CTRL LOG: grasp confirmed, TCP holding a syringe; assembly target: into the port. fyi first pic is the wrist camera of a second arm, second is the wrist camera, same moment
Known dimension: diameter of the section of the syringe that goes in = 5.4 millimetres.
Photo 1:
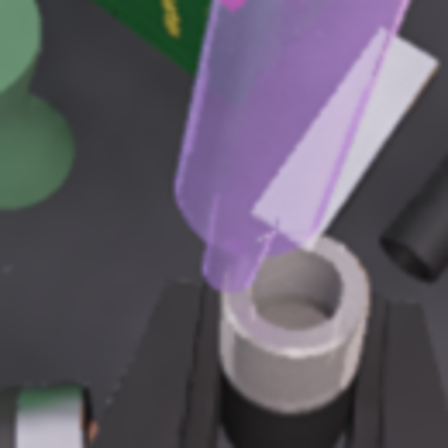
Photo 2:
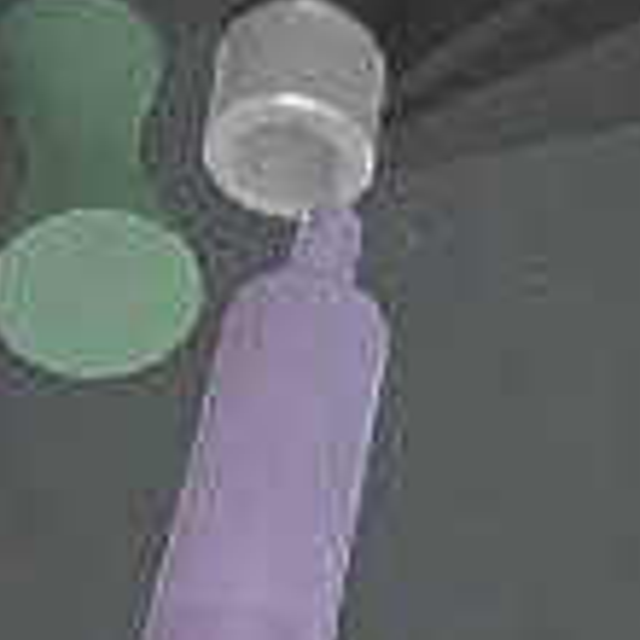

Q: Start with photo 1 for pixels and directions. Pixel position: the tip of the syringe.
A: (229, 270)
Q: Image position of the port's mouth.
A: (296, 288)
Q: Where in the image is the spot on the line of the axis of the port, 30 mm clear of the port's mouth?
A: (320, 50)
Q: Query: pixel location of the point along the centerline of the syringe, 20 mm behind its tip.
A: (270, 132)
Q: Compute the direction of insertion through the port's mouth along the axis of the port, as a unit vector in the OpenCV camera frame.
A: [-0.13, 0.60, 0.79]
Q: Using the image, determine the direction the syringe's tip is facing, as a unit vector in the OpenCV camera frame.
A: [-0.26, 0.55, 0.79]
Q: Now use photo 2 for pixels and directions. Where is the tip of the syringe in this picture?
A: (332, 223)
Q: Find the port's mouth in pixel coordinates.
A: (288, 162)
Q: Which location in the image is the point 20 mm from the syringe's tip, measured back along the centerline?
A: (290, 408)
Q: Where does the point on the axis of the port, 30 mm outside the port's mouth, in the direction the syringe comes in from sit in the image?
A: (246, 490)
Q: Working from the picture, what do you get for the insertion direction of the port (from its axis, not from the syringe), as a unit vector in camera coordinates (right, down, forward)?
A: [0.06, -0.84, 0.54]
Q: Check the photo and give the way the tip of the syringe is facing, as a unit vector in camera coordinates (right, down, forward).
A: [0.12, -0.75, 0.65]
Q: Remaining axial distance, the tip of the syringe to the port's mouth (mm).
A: 1.4 mm
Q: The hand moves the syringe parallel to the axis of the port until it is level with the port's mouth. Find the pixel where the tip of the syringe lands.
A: (333, 209)
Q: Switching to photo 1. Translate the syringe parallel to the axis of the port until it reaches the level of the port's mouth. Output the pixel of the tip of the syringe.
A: (229, 279)
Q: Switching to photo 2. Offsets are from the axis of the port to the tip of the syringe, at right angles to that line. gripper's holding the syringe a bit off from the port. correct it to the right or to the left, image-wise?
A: to the left
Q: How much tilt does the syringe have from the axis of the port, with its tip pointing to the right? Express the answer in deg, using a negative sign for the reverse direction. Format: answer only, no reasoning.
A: 4
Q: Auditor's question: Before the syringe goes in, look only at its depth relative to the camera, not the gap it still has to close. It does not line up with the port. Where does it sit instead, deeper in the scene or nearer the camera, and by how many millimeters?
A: Deeper in the scene, 4.4 mm
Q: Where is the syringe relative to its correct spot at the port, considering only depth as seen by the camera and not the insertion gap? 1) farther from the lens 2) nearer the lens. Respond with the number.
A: 1
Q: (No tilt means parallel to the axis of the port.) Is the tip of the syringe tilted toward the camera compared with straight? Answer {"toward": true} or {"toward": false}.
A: {"toward": false}
